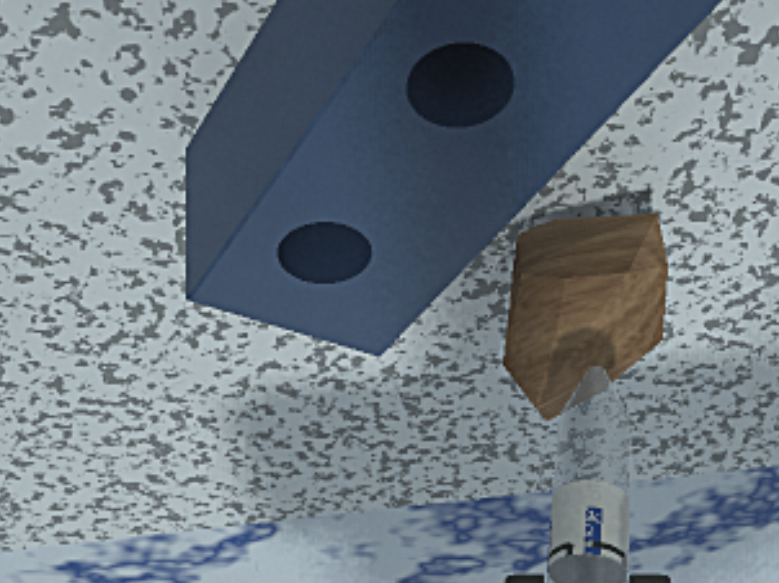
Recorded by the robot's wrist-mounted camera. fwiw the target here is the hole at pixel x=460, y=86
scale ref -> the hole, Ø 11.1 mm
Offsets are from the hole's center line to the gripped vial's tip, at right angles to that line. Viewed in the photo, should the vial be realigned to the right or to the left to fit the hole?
Left
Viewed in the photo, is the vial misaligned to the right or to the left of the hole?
Right
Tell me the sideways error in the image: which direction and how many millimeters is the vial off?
Right, 9.5 mm
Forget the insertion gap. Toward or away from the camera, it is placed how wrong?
Too far away from the camera
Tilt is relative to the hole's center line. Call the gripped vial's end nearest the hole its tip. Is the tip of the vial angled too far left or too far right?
Too far right
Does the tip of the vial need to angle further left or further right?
Further left
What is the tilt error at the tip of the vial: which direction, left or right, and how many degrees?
Right, 10.9°
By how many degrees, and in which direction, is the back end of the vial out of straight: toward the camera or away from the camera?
5.7°, toward the camera
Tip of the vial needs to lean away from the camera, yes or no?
No
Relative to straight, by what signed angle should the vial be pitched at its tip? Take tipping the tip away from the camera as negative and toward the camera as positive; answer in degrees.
+5.7°
